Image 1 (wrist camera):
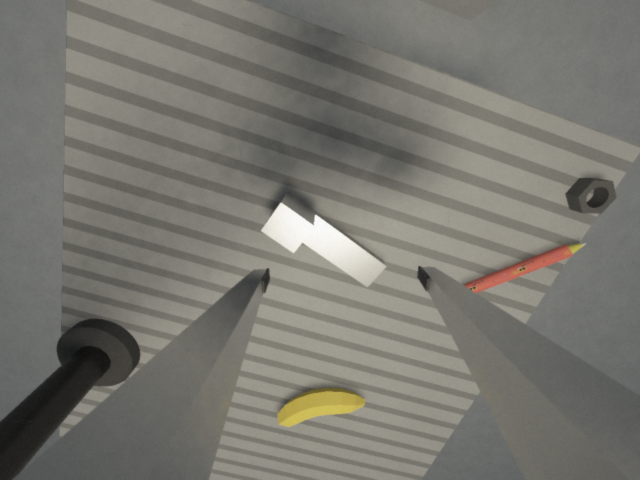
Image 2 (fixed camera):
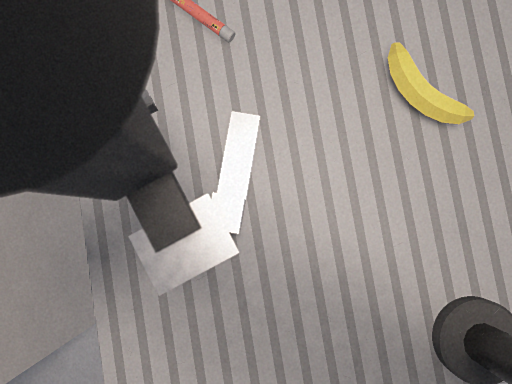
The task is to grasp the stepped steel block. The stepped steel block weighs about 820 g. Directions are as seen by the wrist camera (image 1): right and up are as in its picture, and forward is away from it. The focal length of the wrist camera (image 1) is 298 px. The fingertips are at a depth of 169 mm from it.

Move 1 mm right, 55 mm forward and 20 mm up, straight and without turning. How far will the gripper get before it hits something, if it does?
All the way
